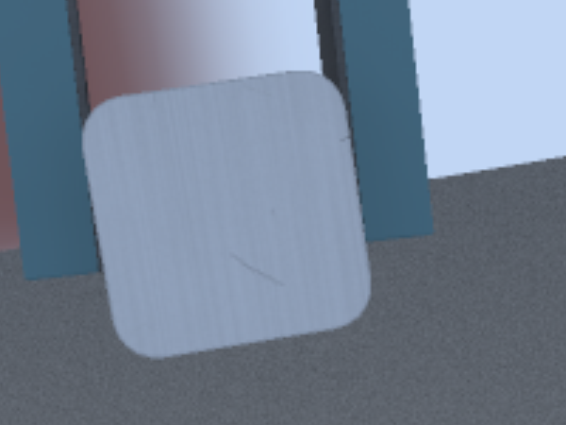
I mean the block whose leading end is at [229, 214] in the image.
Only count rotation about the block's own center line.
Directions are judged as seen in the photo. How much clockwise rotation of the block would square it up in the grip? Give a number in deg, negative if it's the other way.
3
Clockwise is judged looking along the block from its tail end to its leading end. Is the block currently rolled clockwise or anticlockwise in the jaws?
clockwise
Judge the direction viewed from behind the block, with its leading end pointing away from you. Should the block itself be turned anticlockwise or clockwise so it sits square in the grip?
anticlockwise
